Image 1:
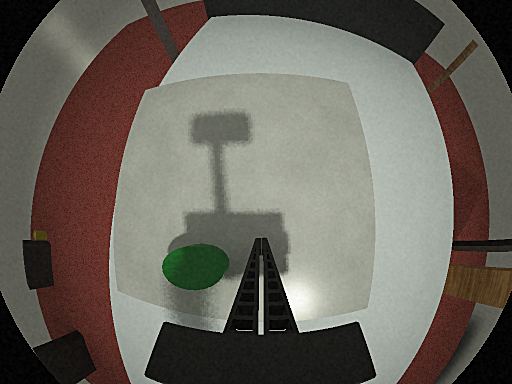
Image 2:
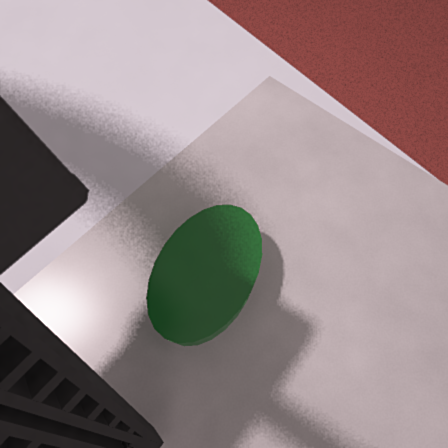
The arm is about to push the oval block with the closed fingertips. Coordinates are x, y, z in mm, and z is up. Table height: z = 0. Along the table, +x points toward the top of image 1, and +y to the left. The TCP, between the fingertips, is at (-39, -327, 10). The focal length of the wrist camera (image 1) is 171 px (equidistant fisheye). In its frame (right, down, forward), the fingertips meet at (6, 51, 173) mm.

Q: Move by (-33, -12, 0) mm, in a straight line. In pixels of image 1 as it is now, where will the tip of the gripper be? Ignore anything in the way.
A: (272, 270)

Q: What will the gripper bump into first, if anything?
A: Nothing

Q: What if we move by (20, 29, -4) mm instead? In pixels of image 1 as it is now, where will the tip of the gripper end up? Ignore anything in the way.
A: (234, 221)

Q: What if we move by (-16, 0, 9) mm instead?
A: (261, 257)

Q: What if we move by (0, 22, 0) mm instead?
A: (240, 240)
